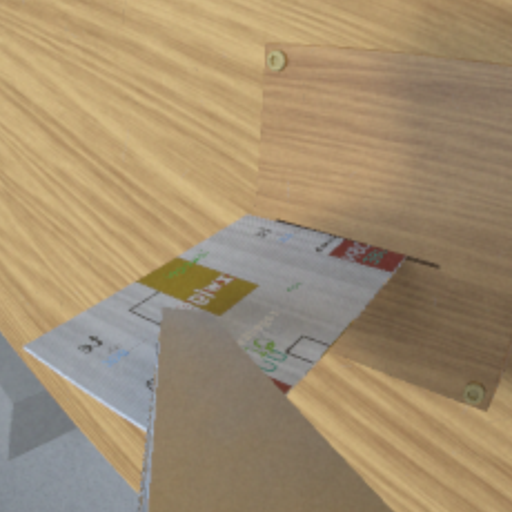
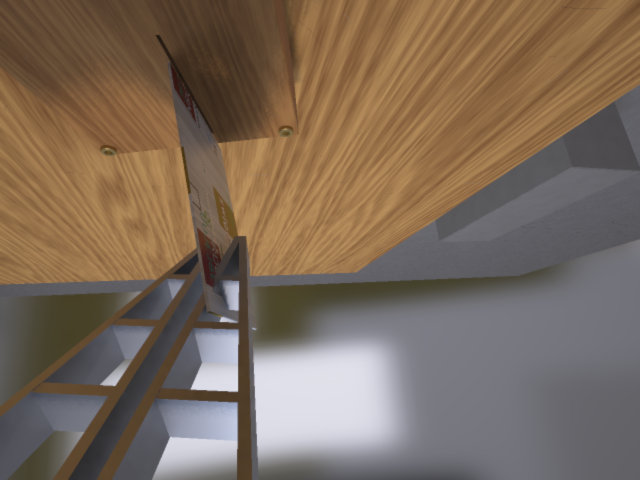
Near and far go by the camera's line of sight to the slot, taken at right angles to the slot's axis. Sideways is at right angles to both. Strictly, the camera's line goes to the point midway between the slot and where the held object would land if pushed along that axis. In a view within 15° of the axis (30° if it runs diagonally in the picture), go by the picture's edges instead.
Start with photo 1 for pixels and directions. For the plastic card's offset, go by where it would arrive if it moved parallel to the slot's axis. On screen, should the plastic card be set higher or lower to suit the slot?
lower
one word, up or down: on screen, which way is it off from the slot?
up
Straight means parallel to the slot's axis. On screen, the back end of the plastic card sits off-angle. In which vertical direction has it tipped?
Down
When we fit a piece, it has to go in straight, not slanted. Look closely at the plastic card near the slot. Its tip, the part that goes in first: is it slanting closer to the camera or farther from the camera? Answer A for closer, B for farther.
A
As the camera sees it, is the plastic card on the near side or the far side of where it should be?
the far side
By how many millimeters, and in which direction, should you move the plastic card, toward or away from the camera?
7.2 mm toward the camera
